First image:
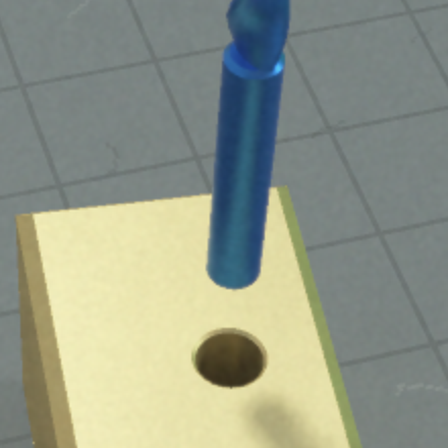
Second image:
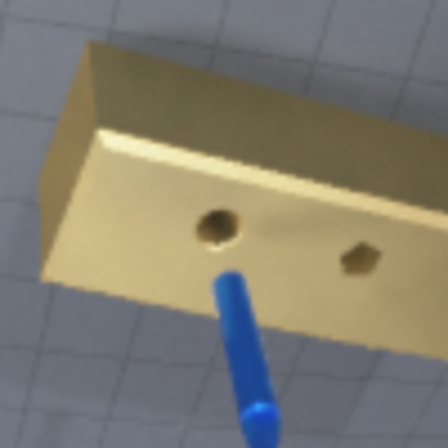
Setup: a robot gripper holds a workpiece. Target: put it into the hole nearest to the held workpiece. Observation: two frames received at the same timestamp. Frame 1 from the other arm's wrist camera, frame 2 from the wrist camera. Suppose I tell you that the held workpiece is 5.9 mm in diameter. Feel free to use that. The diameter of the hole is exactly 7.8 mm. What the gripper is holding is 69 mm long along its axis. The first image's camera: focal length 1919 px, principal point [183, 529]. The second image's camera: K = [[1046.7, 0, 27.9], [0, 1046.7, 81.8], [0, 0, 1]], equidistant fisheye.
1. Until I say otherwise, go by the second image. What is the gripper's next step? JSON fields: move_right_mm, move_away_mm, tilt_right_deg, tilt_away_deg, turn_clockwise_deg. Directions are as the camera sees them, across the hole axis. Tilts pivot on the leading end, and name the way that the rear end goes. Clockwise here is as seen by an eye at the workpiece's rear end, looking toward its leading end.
{"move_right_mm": 0.6, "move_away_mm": -0.2, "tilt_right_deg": 0, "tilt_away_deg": 0, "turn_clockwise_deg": 0}
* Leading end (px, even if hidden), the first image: [232, 272]
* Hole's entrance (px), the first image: [229, 357]
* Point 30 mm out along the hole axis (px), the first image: [248, 171]
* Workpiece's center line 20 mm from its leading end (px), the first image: [246, 138]
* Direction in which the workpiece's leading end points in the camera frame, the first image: [-0.04, 0.54, 0.84]
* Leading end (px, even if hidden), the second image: [228, 282]
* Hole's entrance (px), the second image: [219, 229]
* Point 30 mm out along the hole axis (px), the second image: [247, 345]
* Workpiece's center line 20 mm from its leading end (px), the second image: [248, 366]
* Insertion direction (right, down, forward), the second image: [0.00, -0.48, 0.88]
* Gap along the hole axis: 14.3 mm
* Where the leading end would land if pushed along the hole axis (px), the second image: [215, 230]
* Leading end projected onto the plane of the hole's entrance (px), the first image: [224, 355]
